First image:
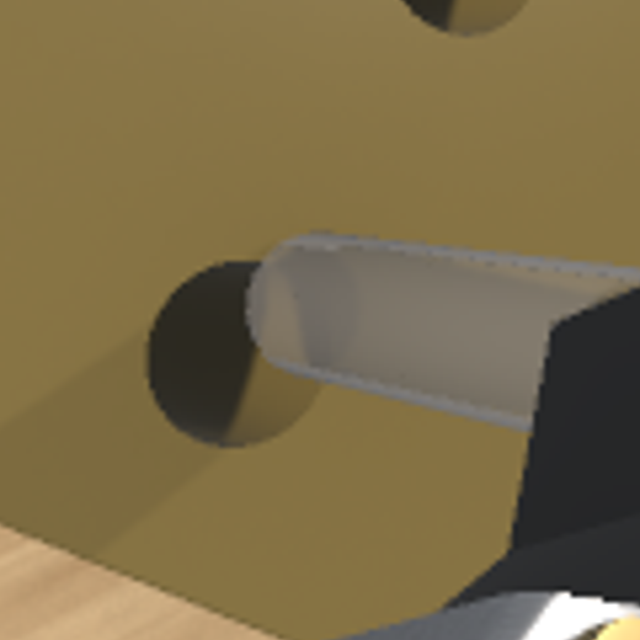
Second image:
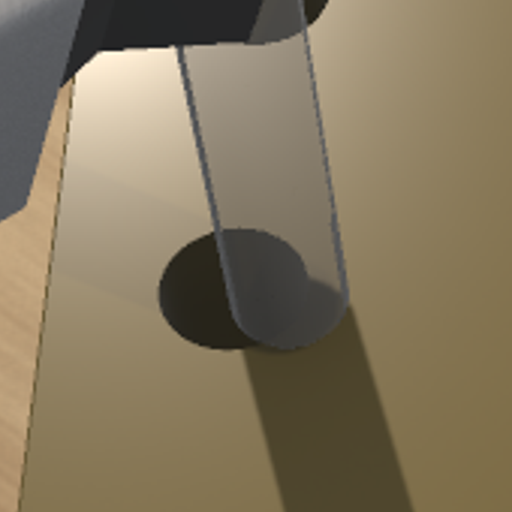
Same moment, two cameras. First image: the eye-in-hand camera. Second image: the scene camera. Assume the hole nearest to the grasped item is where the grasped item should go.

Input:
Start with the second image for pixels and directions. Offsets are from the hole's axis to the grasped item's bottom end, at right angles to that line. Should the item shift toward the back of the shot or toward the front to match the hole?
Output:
Toward the back

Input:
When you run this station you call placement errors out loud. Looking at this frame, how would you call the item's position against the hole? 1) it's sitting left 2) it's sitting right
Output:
2

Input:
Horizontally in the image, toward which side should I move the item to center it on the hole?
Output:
The left.
